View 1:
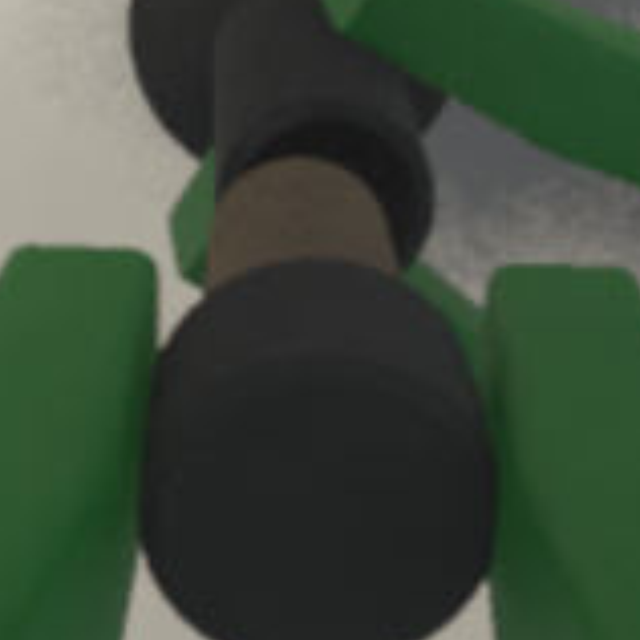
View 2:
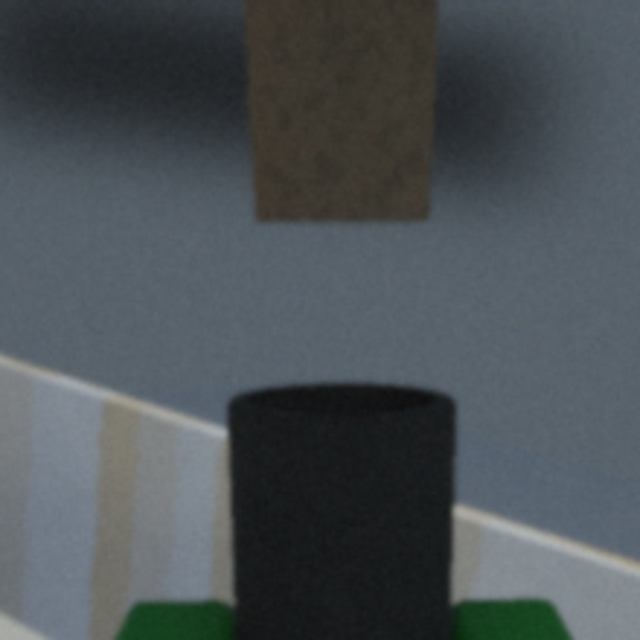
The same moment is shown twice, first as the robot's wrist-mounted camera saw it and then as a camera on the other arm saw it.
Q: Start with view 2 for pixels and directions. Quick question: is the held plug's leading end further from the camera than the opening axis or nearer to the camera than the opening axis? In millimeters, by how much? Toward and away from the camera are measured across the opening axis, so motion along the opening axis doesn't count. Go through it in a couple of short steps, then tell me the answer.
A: View 2: tip at x=342, y=221, opening at x=341, y=398
View 1: tip at x=298, y=244, opening at x=326, y=207
Let g be the gap along the axis, d the offset away from view 2's camera, and s the offset to the right in view 2
s ≈ 0.1 mm
In view 2 it looks 13.1 mm out along the axis: 0.99 g + 0.16 d = 13.1
In view 1 it looks -2.5 mm across the axis (right is positive): -0.75 d + 0.66 s = -2.5
Solving: g = 12.7 mm, d = 3.4 mm
Answer: 3.4 mm further

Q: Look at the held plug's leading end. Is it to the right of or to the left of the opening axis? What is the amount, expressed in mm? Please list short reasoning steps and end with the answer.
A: Tip at x=342, y=221, opening at x=341, y=398
Gap along the axis ≈ 12.7 mm
Pushed straight in, it lands at x=343, y=392
Its miss has a component of 1.4 px to the right
Scale that way ≈ 12.83 px/mm
Offset = 1.4 / 12.83 = 0.1 mm
Answer: 0.1 mm right
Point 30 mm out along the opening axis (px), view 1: x=352, y=368
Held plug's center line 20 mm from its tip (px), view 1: x=308, y=359
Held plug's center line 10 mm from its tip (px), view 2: x=341, y=75
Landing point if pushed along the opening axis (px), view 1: x=291, y=184
